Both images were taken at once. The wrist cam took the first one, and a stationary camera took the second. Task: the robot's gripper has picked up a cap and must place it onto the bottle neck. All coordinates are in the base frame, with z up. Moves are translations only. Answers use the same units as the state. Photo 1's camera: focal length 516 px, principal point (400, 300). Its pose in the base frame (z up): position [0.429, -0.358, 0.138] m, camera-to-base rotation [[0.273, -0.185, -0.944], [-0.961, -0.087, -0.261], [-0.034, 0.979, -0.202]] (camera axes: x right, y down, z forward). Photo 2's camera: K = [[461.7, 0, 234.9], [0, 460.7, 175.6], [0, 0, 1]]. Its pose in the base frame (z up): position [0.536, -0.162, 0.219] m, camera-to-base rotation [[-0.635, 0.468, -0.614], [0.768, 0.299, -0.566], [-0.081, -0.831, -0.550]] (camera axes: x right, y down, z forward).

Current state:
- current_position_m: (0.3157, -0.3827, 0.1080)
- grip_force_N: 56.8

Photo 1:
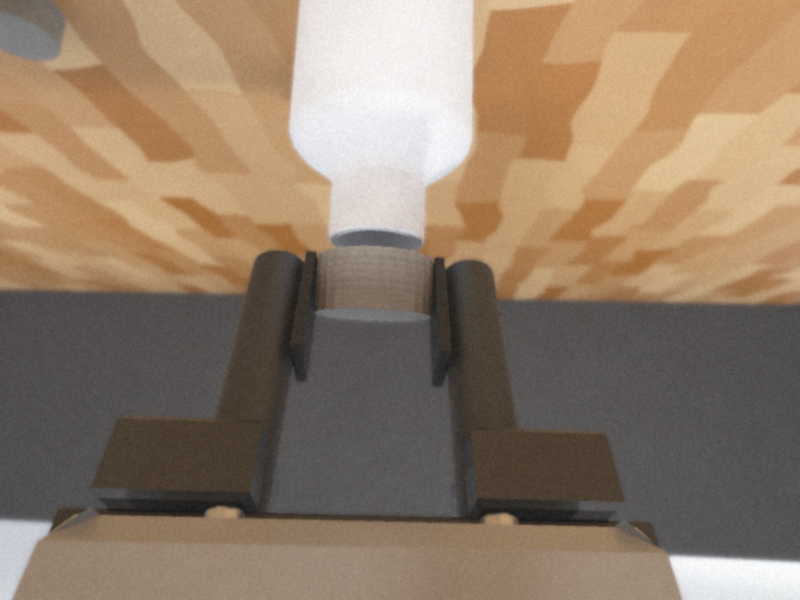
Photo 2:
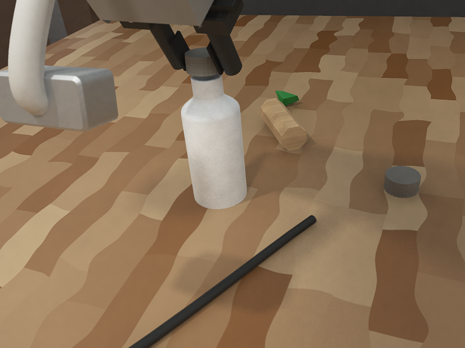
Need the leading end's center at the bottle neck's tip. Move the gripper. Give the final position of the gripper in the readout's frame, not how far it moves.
(0.3155, -0.3828, 0.1040)
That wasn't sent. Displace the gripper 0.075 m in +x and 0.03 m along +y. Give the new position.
(0.3907, -0.3527, 0.1080)
